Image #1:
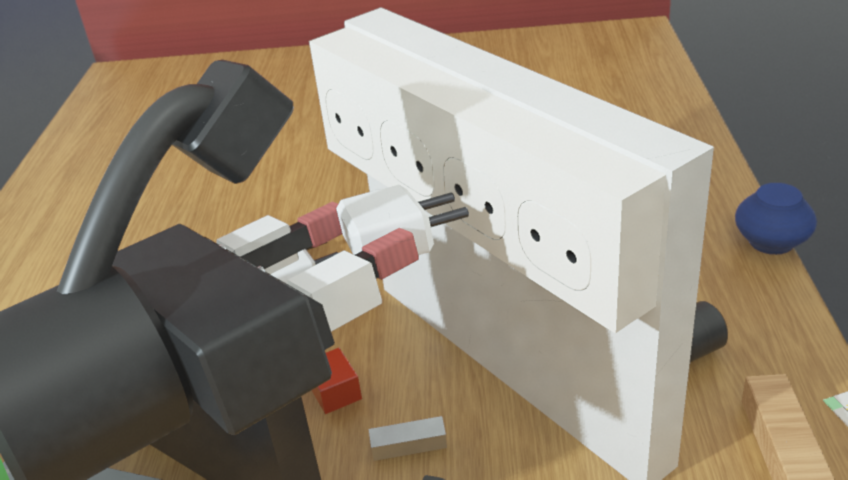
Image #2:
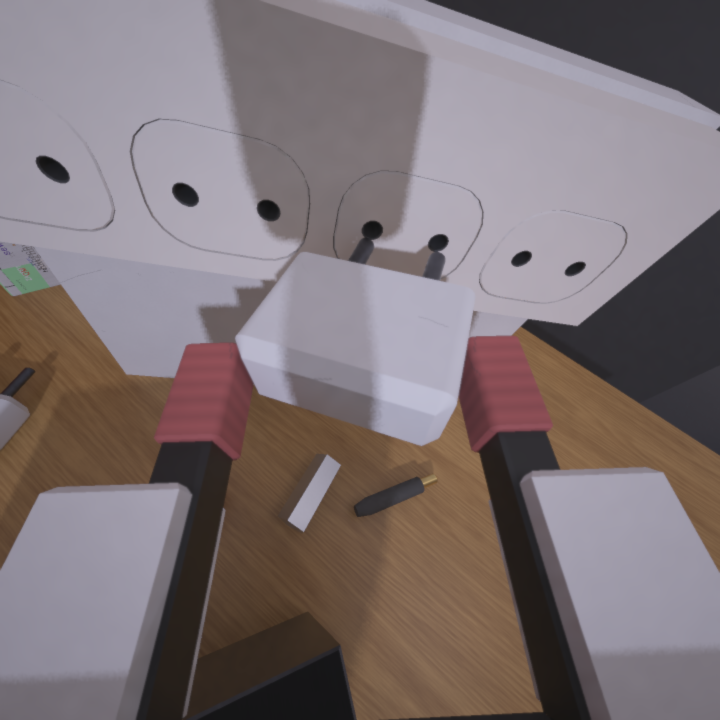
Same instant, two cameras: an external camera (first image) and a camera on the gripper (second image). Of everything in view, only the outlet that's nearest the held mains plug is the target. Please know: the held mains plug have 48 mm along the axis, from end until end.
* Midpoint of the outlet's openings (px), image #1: (473, 198)
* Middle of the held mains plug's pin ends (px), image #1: (460, 204)
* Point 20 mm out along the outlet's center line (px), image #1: (435, 218)
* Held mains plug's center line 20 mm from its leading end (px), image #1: (413, 217)
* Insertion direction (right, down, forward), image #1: [0.79, -0.42, 0.46]
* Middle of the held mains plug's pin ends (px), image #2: (401, 251)
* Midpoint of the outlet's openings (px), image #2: (406, 236)
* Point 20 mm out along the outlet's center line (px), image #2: (415, 288)
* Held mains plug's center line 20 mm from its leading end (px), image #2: (379, 300)
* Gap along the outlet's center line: 6 mm
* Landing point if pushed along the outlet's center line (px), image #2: (399, 238)
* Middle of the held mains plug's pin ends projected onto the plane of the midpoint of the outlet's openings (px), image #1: (471, 198)

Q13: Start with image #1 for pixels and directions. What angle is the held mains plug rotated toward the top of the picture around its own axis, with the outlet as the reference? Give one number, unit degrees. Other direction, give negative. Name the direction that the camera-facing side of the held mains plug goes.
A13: 12.9

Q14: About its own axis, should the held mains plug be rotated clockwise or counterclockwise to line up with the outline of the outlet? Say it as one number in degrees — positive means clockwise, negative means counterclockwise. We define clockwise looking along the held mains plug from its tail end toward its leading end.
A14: 12.9

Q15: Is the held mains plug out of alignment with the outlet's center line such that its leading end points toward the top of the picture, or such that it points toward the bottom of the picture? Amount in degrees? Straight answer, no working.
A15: Down, 11.4°

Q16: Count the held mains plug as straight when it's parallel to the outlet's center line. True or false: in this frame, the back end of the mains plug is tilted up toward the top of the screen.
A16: True

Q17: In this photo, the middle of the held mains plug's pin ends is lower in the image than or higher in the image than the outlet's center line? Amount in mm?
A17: Higher, 1 mm

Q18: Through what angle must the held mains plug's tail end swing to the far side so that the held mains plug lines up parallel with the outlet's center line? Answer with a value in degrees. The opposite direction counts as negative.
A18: -17.6

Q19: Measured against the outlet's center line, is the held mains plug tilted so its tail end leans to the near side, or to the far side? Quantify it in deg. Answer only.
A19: Far side, 17.6°

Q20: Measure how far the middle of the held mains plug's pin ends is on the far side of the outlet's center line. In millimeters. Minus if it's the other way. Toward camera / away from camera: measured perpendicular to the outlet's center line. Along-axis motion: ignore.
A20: 2

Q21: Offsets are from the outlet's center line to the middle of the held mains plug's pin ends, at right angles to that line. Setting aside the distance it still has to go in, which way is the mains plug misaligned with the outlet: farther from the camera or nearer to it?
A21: Farther

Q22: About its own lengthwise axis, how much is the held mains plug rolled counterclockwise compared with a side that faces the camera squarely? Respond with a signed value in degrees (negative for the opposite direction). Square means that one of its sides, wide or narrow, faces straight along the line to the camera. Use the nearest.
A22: -22.5
